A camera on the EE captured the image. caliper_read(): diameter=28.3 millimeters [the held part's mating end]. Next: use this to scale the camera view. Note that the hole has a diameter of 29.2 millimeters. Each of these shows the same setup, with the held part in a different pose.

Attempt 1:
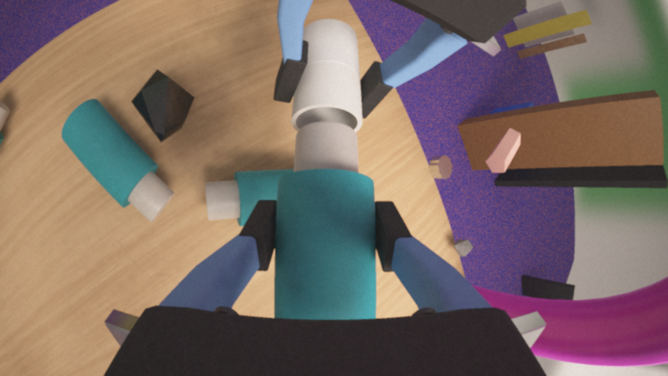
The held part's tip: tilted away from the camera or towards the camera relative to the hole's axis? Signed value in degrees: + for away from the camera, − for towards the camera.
0
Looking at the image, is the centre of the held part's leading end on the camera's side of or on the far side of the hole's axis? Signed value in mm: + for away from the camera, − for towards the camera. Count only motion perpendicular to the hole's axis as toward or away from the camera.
0.0
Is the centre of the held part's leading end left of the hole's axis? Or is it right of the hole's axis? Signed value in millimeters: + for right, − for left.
0.0
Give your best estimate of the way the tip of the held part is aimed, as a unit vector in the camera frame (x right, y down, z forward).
[0.00, -0.96, 0.27]

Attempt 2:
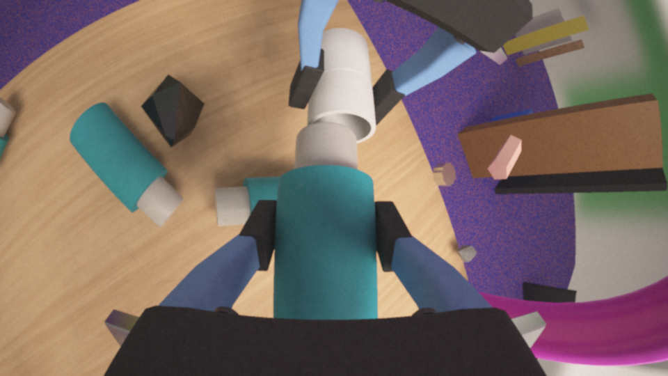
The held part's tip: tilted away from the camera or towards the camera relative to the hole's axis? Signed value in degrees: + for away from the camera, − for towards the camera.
2
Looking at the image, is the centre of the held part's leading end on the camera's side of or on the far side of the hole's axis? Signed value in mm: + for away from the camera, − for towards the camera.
-1.4
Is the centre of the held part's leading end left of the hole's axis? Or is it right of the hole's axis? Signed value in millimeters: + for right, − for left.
-7.2
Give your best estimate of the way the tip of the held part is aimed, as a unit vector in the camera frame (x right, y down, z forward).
[0.00, -0.94, 0.34]

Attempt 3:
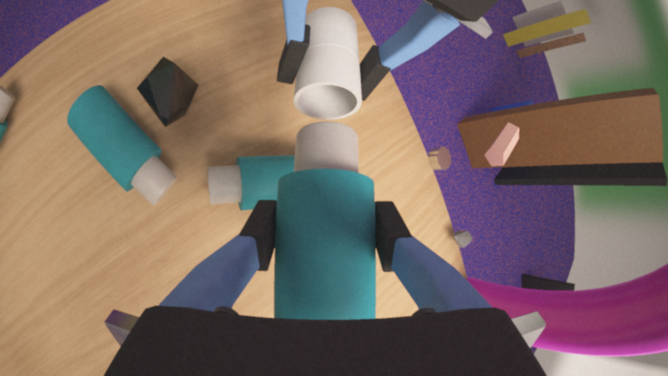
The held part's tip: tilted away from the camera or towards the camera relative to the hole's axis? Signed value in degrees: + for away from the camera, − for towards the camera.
0
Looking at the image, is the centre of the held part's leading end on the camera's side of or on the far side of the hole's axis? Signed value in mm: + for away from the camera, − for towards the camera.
-0.1
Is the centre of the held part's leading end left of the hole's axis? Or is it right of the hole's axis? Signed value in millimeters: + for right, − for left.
-0.1
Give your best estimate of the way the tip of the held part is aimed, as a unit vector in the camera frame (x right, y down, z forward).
[0.01, -0.96, 0.27]

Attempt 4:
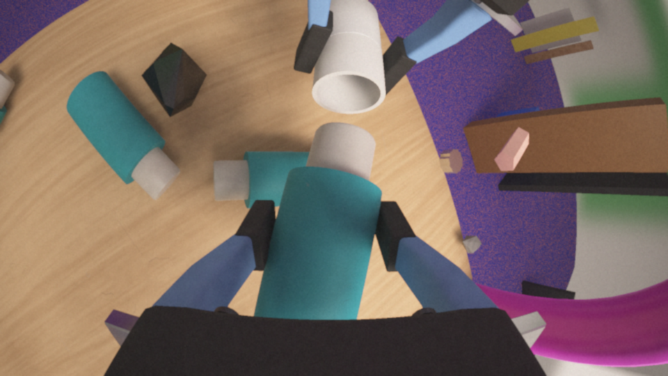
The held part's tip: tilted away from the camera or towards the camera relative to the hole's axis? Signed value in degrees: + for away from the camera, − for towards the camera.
1
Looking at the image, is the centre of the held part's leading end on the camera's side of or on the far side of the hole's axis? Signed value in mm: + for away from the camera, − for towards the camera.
10.0
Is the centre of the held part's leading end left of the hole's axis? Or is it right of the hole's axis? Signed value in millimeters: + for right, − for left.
-1.2
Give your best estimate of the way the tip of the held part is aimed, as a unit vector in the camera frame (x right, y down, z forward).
[0.21, -0.94, 0.27]

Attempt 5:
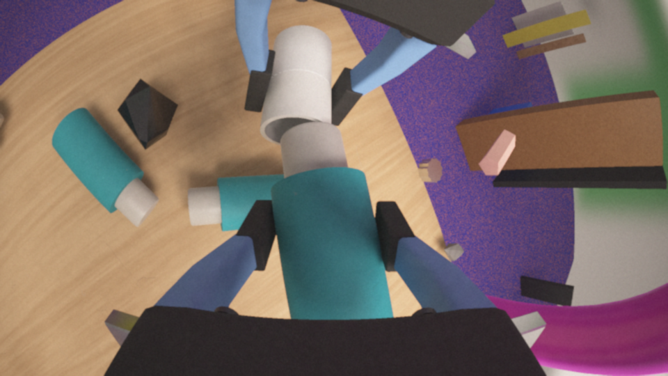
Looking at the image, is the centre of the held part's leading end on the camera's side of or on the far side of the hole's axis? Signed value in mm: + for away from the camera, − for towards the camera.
-1.6
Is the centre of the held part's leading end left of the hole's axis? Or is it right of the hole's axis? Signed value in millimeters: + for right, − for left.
7.1
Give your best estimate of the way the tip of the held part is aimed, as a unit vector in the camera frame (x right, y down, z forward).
[-0.18, -0.95, 0.26]

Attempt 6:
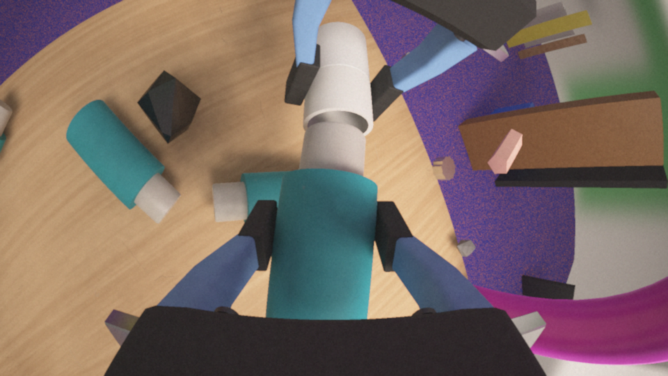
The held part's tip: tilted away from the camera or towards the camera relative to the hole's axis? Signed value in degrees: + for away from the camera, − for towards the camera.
0
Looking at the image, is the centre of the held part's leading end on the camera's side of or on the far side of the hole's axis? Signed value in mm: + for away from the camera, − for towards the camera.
-1.7
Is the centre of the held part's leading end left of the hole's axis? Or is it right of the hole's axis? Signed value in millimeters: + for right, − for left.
-1.4
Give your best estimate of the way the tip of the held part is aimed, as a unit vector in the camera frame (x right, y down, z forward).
[0.10, -0.96, 0.27]

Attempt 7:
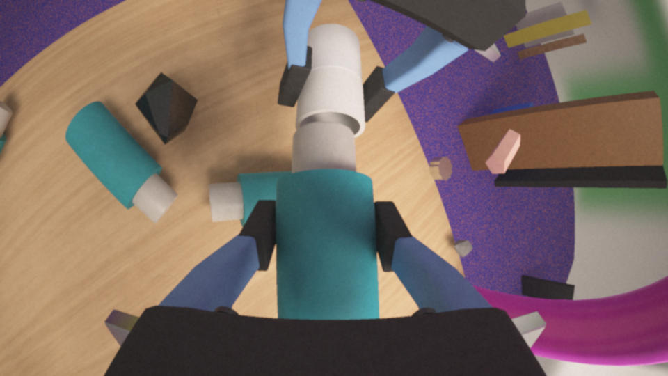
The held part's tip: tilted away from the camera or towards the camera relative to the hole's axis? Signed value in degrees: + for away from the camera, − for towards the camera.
0
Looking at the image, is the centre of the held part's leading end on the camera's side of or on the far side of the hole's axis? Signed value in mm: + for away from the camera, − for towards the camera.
-3.3
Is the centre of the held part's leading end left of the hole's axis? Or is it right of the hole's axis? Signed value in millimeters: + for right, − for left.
-3.1
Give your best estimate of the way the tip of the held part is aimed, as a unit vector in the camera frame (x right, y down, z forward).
[-0.03, -0.96, 0.27]

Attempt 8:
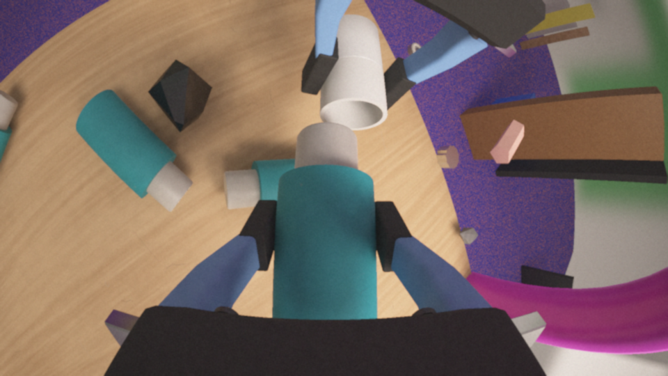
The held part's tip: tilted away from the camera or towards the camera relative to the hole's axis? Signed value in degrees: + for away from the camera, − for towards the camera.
7
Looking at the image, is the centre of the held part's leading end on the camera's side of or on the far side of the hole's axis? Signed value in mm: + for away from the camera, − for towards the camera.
-1.4
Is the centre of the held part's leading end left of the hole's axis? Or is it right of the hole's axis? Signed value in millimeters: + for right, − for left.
-13.0
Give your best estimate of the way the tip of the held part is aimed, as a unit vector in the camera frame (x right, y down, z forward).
[0.00, -0.94, 0.35]
